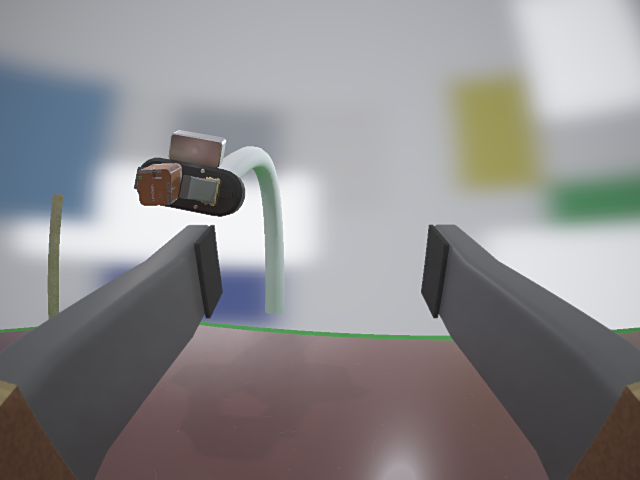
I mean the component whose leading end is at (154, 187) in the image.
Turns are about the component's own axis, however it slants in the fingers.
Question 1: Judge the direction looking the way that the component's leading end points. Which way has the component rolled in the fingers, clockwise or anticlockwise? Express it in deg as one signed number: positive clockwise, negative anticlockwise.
+11
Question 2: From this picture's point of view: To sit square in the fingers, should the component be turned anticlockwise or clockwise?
clockwise
